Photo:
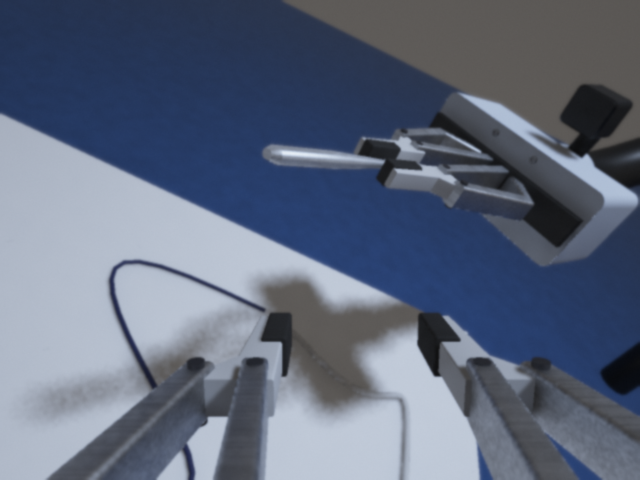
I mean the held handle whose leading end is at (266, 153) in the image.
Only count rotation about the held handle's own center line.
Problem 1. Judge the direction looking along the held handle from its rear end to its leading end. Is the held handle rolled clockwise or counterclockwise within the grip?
clockwise
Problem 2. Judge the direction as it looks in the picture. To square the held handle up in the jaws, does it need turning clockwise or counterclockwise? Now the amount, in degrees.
19 degrees clockwise
